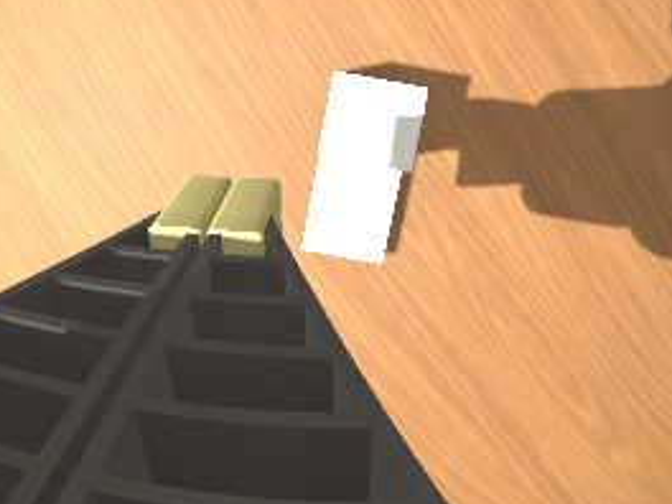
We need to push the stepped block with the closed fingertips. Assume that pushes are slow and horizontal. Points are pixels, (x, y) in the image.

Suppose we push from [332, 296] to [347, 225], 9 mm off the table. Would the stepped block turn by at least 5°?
No
